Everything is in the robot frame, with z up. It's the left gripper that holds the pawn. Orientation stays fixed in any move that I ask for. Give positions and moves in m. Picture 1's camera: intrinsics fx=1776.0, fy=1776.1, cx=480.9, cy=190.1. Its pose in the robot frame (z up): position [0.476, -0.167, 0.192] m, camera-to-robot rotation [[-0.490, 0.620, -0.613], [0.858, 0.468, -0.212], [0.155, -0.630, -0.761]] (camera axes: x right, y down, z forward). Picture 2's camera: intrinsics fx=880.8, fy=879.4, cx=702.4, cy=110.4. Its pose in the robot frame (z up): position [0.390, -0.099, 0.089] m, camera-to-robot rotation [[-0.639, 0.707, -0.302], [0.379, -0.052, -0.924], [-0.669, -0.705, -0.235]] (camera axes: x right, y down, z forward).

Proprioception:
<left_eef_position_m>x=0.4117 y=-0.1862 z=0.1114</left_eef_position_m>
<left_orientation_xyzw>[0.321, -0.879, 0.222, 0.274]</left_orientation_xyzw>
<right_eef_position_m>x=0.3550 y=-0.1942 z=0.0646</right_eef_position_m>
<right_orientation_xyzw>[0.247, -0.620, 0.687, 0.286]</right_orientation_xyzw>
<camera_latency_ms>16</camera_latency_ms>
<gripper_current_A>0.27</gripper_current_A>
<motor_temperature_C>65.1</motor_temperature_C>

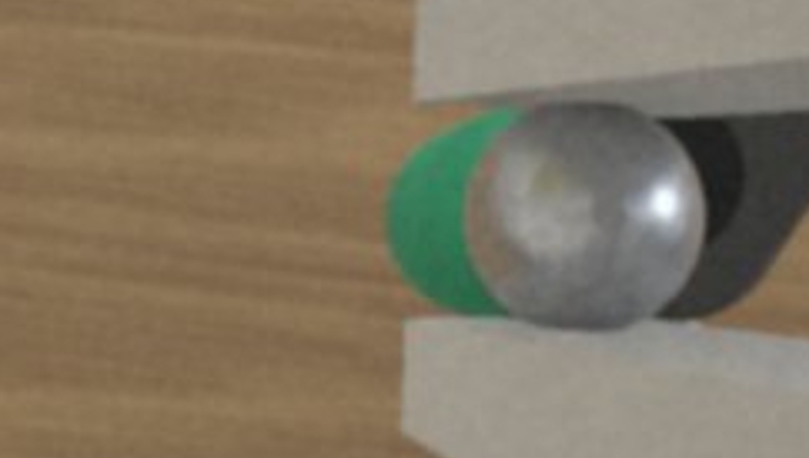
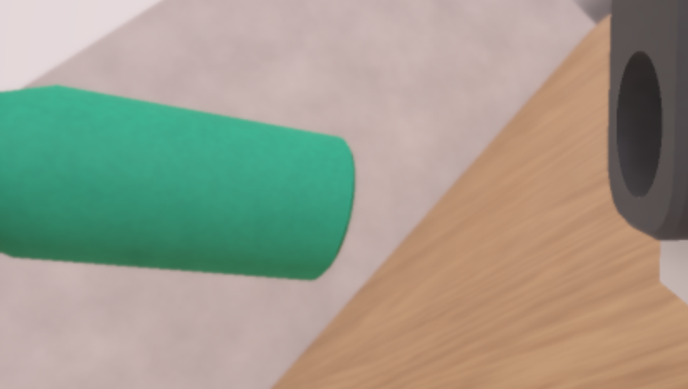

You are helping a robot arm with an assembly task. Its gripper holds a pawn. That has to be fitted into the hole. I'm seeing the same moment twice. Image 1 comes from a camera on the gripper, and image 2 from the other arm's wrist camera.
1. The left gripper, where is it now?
x=0.4117 y=-0.1862 z=0.1114
